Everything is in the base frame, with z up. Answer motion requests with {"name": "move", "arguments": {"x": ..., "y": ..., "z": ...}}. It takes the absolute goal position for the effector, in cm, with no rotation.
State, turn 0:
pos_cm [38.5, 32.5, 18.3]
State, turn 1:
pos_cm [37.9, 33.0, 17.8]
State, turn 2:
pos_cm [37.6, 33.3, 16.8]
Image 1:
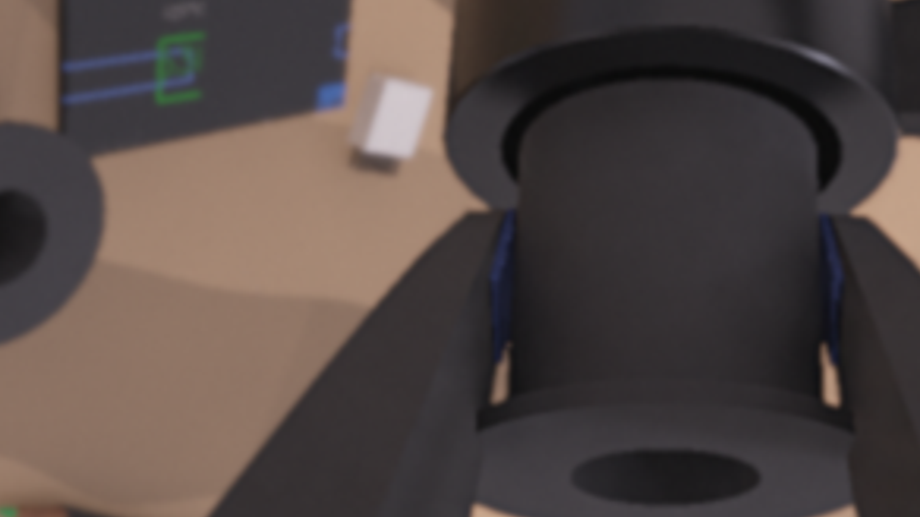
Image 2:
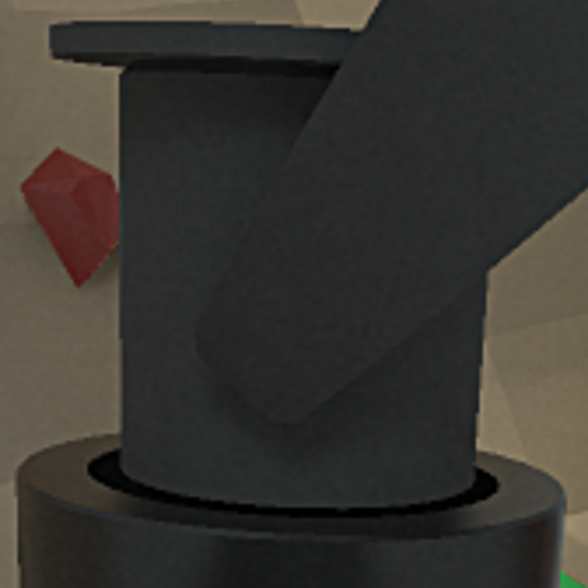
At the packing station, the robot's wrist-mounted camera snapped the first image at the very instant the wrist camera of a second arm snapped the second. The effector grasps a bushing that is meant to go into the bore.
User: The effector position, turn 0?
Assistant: [38.5, 32.5, 18.3]

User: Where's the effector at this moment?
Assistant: [37.6, 33.3, 16.8]

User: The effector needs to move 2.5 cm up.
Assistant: {"name": "move", "arguments": {"x": 37.6, "y": 33.3, "z": 19.3}}
